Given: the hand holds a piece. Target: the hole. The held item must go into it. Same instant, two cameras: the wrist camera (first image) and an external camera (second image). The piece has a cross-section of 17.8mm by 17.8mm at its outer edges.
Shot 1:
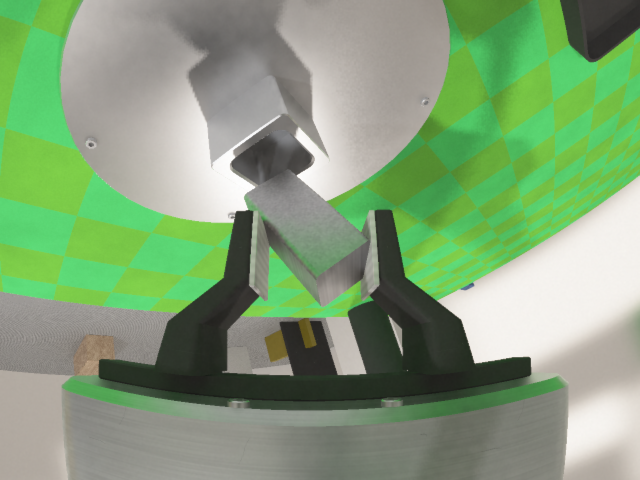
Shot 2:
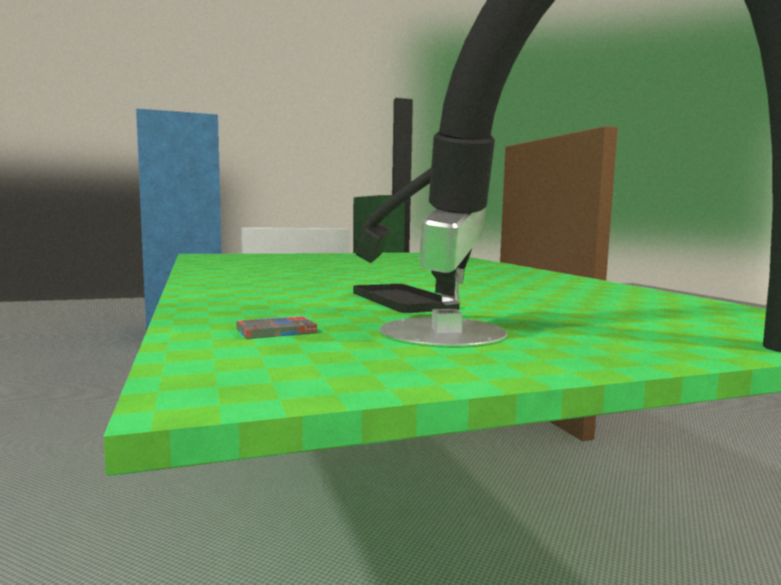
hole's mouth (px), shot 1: (273, 163)
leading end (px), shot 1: (272, 200)
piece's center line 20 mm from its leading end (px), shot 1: (307, 237)
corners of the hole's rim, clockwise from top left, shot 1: (226, 166), (281, 127), (316, 161), (266, 192)
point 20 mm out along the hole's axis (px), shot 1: (286, 210)
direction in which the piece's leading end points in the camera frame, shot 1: [-0.60, -0.61, 0.53]
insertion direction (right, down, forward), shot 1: [-0.28, -0.85, 0.45]
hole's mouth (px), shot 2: (447, 311)
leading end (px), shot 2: (450, 302)
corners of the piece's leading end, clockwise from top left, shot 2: (441, 301), (456, 300), (460, 303), (445, 305)
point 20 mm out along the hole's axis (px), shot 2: (447, 294)
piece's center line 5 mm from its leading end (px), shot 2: (450, 298)
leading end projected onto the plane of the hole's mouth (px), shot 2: (450, 312)
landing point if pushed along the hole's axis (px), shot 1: (265, 174)

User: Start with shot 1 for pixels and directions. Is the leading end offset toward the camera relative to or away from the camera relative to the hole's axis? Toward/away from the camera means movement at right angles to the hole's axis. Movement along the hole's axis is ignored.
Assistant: away

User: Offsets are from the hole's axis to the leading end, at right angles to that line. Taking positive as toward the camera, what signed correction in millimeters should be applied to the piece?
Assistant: +4.7 mm

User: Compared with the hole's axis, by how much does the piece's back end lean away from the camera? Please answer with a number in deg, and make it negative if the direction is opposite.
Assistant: -10

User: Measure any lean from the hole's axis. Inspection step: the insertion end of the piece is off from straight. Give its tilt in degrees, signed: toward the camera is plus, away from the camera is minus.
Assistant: -10°

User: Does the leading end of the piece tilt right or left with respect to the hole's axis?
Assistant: left

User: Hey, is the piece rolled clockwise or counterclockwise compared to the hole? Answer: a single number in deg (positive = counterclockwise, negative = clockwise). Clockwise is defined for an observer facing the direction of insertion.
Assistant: -29

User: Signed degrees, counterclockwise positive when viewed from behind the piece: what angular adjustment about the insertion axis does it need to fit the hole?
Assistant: +29
